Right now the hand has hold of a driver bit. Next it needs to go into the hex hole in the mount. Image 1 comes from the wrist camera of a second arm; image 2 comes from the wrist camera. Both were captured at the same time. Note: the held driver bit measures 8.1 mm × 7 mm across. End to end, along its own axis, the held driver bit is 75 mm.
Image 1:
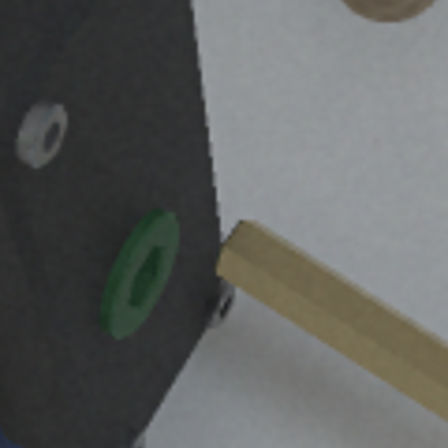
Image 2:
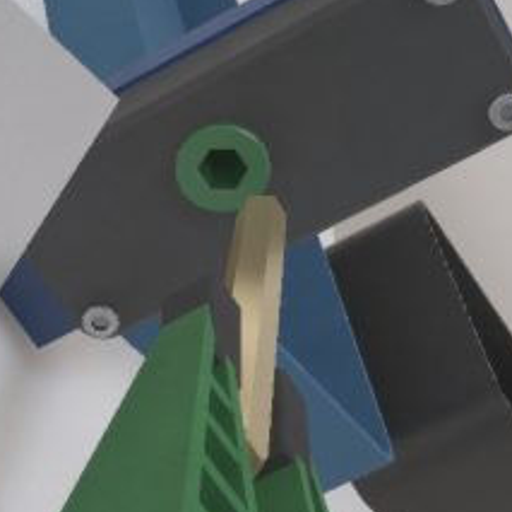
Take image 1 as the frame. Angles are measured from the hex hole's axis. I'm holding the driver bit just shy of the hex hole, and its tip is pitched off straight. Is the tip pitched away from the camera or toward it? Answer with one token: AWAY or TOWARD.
AWAY
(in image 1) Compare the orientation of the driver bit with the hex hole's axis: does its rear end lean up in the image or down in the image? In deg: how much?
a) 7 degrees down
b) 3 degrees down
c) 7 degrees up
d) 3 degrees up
a
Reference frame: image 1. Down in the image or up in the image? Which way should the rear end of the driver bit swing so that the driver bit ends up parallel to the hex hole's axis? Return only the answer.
up
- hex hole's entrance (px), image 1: [147, 278]
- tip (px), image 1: [232, 244]
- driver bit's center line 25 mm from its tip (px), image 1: [411, 358]
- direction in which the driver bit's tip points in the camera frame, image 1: [-0.82, -0.55, 0.16]
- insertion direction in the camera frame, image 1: [-0.88, -0.45, 0.14]
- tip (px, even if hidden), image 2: [261, 214]
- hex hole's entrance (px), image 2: [222, 170]
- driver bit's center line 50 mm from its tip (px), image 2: [243, 355]
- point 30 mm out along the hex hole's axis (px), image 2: [220, 256]
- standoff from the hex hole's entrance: 8 mm
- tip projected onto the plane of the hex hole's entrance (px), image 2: [261, 193]
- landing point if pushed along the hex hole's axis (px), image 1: [173, 216]
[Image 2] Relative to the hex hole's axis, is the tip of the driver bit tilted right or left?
right
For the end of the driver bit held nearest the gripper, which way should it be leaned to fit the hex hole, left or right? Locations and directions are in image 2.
right
